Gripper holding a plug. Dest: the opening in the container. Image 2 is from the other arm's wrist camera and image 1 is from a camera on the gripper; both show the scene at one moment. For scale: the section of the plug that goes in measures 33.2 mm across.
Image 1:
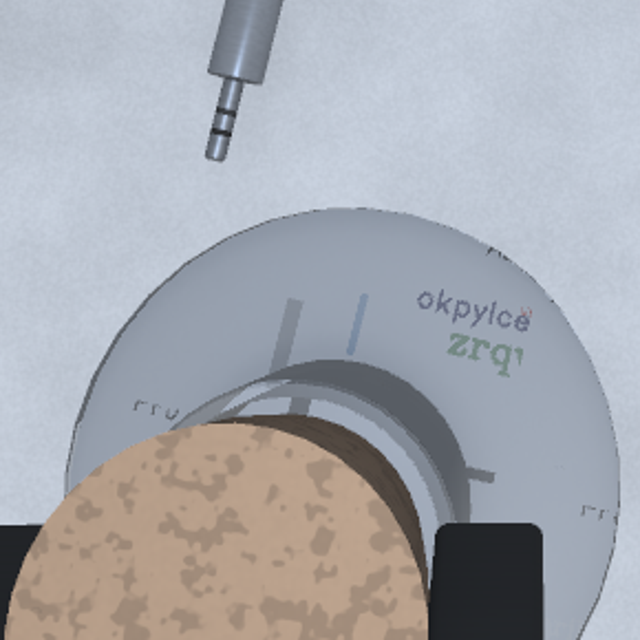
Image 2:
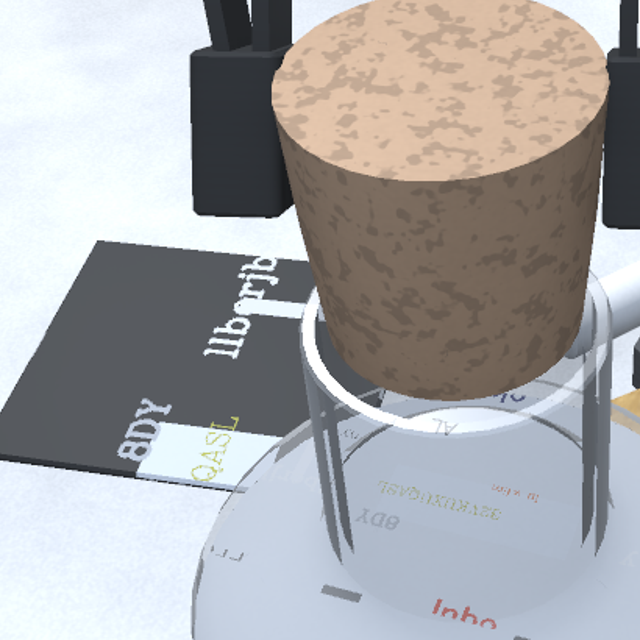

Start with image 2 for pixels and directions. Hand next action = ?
It's lined up and straight, so slide it straight in.
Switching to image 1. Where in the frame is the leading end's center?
(281, 560)
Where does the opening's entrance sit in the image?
(284, 558)
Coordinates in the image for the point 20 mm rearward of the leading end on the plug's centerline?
(245, 605)
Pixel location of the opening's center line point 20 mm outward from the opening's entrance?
(248, 601)
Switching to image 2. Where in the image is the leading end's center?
(453, 308)
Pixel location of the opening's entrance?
(454, 318)
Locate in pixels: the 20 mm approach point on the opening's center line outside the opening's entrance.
(446, 186)
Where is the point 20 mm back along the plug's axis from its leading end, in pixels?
(445, 173)
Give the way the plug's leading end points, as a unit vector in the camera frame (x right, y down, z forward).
[0.08, 0.77, 0.63]
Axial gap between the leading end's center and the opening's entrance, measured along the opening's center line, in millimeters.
2 mm
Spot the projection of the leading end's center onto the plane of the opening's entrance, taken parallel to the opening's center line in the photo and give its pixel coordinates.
(454, 319)
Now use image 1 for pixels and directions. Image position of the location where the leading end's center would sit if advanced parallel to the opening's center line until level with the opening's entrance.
(284, 557)
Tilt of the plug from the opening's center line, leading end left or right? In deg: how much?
0 degrees
